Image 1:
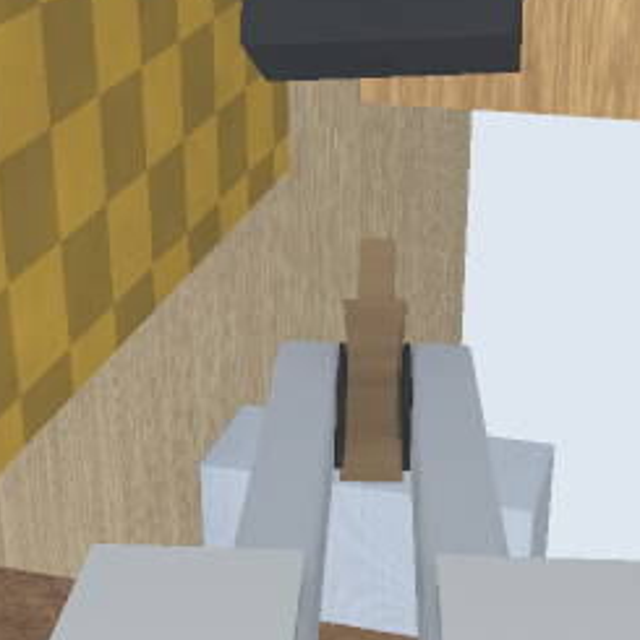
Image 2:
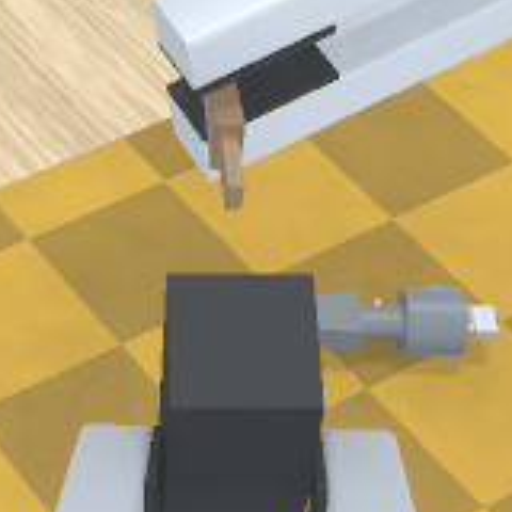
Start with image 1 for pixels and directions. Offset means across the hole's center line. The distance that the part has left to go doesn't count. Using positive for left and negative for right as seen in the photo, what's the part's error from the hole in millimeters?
-1 mm
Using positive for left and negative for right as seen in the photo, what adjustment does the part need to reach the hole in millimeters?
+1 mm
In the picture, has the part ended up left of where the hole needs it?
No
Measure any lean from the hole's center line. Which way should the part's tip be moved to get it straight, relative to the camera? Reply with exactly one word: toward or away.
away
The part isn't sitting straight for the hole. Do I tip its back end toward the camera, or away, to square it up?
Toward
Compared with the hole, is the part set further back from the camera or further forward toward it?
Further forward
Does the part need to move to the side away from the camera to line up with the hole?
Yes
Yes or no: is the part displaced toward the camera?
Yes
